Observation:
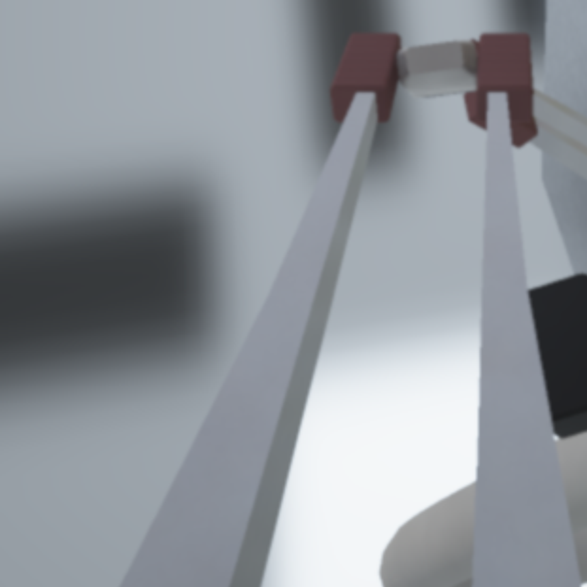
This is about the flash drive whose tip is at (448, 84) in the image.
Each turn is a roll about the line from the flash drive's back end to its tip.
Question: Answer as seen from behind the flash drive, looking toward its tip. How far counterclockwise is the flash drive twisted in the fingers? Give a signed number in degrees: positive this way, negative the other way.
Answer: +8
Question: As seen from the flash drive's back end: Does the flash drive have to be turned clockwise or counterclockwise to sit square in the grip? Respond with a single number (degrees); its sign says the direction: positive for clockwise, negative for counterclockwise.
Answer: +8
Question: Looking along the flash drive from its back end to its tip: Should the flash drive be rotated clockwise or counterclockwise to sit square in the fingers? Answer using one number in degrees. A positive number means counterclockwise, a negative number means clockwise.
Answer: -8
